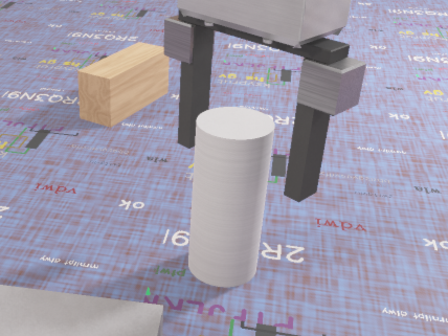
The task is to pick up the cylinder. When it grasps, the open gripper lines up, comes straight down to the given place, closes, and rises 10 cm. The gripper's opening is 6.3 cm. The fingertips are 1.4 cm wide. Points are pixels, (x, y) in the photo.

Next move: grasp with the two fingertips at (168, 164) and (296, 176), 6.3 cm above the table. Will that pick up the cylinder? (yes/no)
yes
